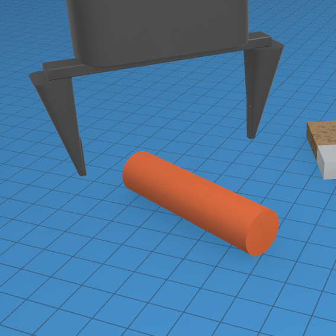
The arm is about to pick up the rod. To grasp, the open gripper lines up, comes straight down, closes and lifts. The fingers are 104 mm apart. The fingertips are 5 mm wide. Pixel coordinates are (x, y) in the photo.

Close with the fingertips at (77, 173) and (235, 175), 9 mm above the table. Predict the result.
It slips out as the fingers close.
